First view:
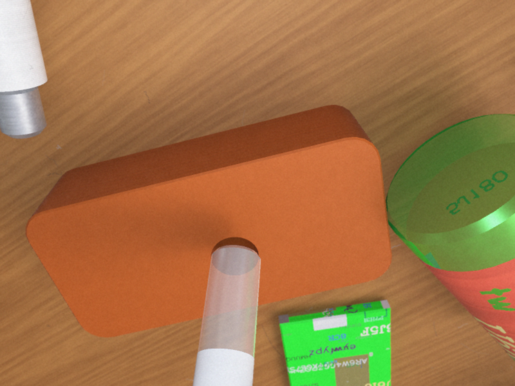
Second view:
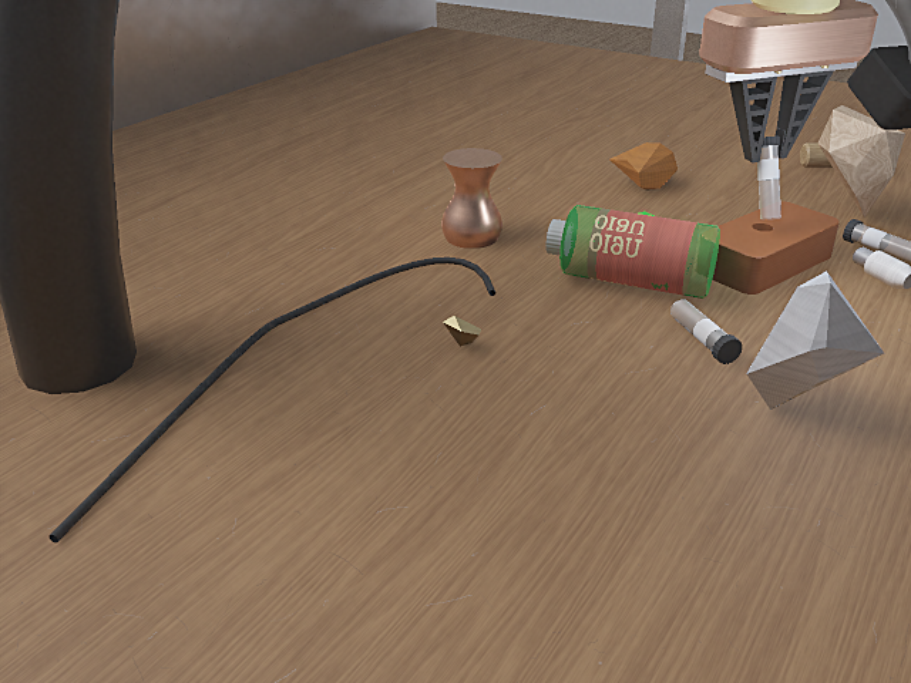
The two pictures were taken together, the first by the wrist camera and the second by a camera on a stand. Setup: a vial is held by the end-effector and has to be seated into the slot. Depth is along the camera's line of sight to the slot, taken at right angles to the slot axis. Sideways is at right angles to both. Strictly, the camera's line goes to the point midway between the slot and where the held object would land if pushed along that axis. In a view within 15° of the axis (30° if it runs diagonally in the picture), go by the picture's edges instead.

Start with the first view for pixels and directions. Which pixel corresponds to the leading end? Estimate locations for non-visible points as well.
(236, 255)

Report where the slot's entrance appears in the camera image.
(234, 256)

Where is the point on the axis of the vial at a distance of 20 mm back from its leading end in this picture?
(228, 333)

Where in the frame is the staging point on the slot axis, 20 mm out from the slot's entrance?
(235, 307)

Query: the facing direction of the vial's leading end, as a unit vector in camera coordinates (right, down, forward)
[0.07, -0.81, 0.58]

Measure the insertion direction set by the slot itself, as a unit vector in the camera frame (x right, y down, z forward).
[-0.05, -0.49, 0.87]

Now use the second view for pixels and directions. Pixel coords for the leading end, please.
(770, 219)

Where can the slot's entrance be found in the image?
(762, 227)

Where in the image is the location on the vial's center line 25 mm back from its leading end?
(768, 180)

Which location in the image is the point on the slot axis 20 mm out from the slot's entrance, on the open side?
(768, 198)

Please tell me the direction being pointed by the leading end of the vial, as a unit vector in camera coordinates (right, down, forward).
[0.08, 0.99, 0.09]

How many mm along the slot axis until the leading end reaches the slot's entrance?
8 mm

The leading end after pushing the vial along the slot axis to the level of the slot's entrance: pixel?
(768, 231)

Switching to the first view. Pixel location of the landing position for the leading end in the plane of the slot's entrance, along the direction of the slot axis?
(236, 238)

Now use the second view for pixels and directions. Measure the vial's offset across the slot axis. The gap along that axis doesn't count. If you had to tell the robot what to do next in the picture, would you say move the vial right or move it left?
I'd say move it left.

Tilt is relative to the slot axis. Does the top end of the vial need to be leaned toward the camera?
Yes

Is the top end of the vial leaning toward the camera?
No

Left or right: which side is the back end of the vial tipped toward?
Left

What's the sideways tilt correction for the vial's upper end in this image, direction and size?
Right, 13°

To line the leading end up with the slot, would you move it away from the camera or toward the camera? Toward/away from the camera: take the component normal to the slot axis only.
away

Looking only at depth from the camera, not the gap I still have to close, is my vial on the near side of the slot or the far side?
It's on the near side.

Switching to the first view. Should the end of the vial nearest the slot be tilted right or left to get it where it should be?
left

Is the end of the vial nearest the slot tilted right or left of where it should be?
right

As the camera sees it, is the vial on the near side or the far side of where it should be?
the near side
